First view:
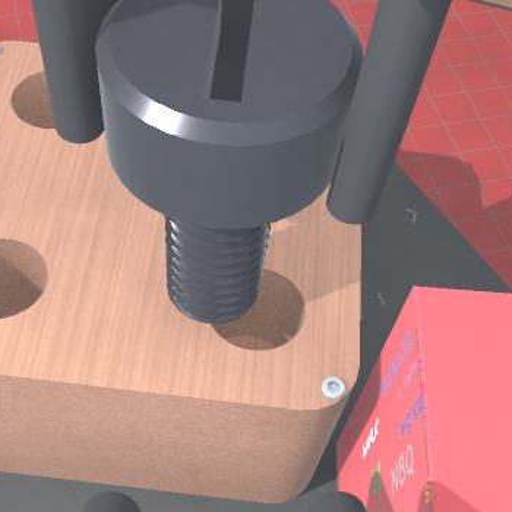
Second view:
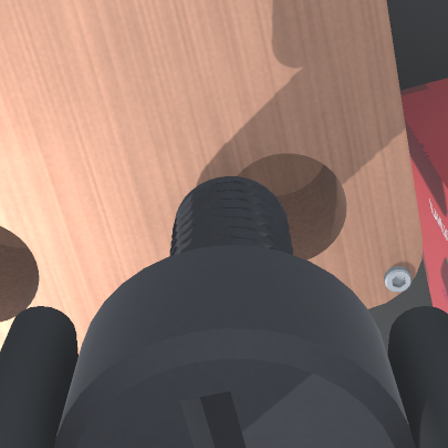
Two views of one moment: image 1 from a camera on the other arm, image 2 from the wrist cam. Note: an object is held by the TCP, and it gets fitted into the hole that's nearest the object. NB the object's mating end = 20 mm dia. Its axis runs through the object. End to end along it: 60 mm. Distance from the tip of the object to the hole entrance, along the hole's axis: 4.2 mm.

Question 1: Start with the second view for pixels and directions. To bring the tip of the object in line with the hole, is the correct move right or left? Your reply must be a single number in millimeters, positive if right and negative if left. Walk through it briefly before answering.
Tip at (230, 226), hole at (285, 210)
Gap along the axis ≈ 4.2 mm
Pushed straight in, it lands at (230, 215)
Its miss has a component of 55.3 px left
Scale that way ≈ 5.71 px/mm
Offset = 55.3 / 5.71 = 9.7 mm
Final answer: 9.7
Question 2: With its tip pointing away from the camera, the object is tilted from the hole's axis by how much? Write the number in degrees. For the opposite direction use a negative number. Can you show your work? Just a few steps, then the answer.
If it were straight, the object would be seen about 27° from end-on
It's seen about 27° from end-on
Its back end leans 27 - 27 = 0°
Final answer: 0
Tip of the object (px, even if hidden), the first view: (213, 286)
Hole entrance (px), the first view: (256, 307)
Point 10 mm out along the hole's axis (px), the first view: (260, 280)
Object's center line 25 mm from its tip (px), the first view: (219, 207)
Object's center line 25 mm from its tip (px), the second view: (231, 306)
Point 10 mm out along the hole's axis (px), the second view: (289, 237)
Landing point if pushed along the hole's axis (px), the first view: (212, 298)
